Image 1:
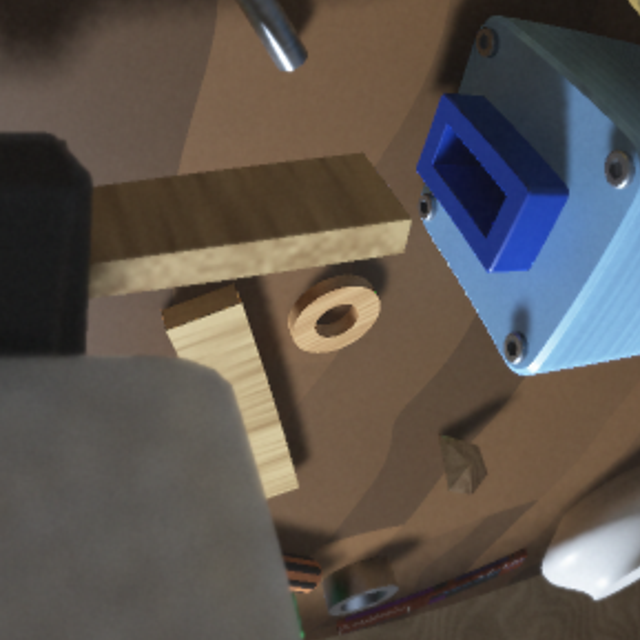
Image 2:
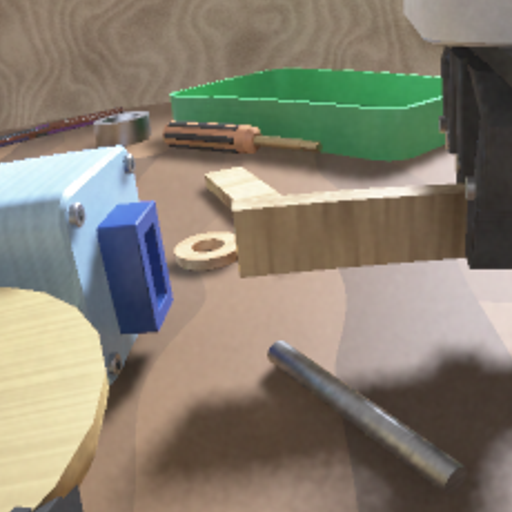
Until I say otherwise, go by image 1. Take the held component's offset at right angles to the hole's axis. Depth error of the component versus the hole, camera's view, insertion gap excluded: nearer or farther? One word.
nearer
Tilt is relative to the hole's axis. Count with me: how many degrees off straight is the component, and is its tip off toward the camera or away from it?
5.6 degrees, toward the camera.
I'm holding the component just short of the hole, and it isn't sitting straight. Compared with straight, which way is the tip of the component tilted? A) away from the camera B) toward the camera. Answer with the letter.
B
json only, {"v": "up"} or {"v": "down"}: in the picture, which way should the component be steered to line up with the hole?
{"v": "up"}
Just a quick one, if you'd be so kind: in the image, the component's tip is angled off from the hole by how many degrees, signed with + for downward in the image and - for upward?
-6.4°
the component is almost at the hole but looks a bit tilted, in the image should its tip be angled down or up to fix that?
its tip should be angled down.
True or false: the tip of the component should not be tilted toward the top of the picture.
True
